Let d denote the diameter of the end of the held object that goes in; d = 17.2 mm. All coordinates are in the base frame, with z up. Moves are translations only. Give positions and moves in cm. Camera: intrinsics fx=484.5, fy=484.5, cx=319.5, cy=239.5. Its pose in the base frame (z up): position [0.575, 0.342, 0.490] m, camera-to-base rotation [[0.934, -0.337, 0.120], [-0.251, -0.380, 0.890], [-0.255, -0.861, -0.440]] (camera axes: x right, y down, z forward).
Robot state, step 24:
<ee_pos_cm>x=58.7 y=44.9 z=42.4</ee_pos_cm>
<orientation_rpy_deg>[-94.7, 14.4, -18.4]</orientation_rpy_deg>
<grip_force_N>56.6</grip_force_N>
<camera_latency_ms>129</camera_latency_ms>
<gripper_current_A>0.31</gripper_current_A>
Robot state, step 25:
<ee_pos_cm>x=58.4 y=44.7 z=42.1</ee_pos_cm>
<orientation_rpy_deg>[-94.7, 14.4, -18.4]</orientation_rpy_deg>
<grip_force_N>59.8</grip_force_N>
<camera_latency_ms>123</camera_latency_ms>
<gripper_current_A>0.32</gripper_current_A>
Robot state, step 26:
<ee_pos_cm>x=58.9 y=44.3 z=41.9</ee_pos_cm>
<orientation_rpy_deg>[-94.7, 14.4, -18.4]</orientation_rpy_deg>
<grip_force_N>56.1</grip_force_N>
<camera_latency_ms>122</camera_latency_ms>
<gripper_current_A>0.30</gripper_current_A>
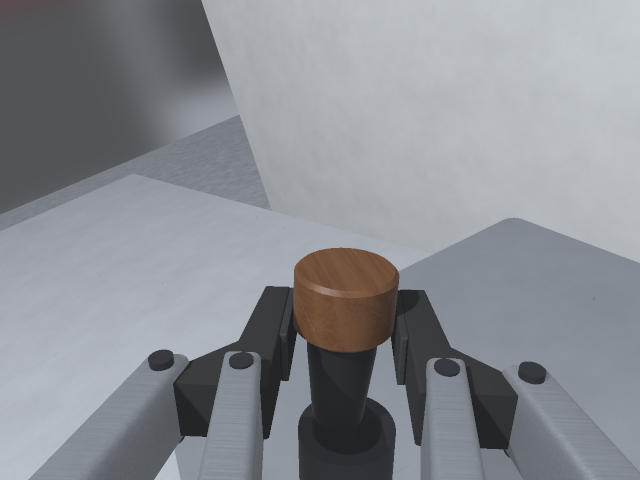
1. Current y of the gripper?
44.3 cm
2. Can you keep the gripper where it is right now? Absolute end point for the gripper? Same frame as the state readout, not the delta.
x=58.9 y=44.3 z=41.9
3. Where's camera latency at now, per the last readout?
122 ms
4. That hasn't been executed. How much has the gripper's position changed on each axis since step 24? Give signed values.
x=0.2 y=-0.6 z=-0.5
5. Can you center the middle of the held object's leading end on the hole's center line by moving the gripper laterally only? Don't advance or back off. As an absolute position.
x=59.0 y=43.9 z=41.9
